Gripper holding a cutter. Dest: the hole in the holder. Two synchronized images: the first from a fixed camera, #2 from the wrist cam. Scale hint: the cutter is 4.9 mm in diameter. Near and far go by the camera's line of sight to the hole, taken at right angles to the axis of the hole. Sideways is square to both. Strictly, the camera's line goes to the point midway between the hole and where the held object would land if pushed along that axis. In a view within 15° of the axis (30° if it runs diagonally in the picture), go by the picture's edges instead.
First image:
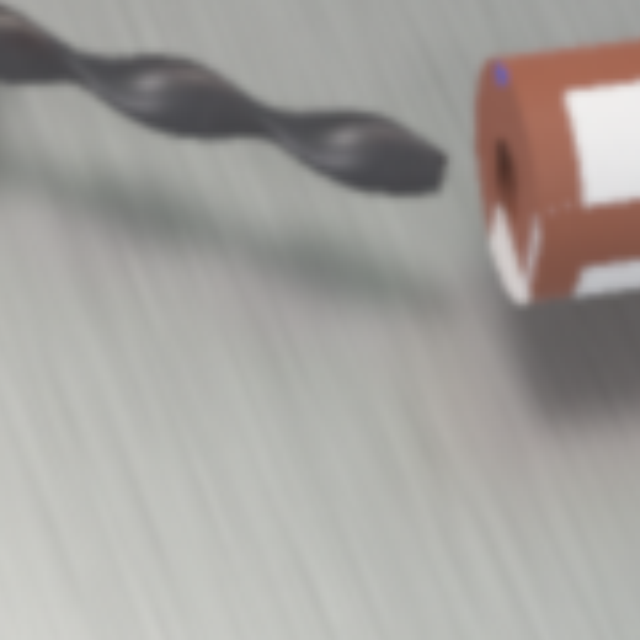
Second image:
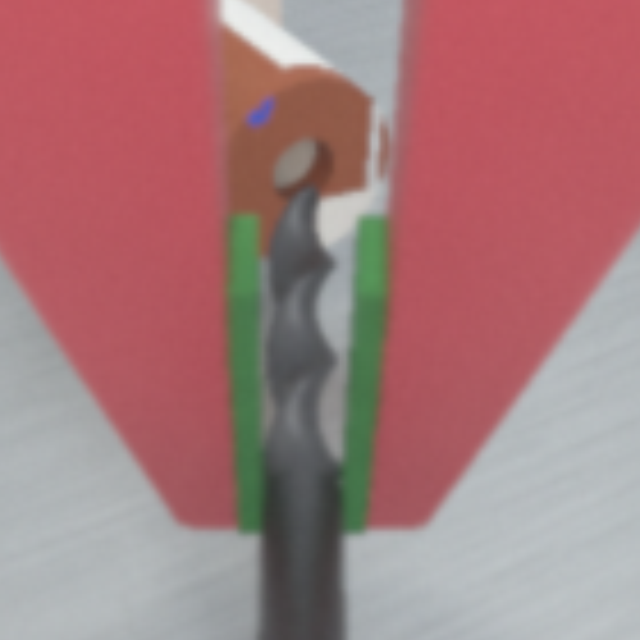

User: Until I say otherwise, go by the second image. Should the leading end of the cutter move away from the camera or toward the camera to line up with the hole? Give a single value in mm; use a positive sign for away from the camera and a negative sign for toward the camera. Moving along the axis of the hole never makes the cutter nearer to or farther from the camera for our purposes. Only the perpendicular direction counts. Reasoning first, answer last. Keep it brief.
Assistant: The second image: leading end at [302, 212], hole at [304, 170]
The first image: leading end at [441, 174], hole at [506, 180]
Let g be the gap along the axis, d the offset away from the second image's camera, and s the offset downward in the second image
s ≈ 2.4 mm
In the second image it looks 1.8 mm out along the axis: 0.65 g + 0.76 d - 0.01 s = 1.8
In the first image it looks 3.8 mm out along the axis: 0.97 g + 0.04 d + 0.23 s = 3.8
Solving: g = 3.4 mm, d = -0.5 mm
Final answer: 0.5
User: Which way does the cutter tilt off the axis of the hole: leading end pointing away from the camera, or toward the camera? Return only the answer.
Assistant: away
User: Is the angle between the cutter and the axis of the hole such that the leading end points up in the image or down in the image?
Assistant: up
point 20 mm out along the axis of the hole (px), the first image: [177, 225]
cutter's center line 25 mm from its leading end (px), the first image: [49, 59]
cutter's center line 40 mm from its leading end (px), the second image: [302, 557]
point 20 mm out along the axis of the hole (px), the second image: [454, 296]
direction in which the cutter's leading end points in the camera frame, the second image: [-0.01, -0.58, 0.81]
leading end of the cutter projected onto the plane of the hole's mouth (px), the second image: [279, 192]
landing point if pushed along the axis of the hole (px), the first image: [495, 167]
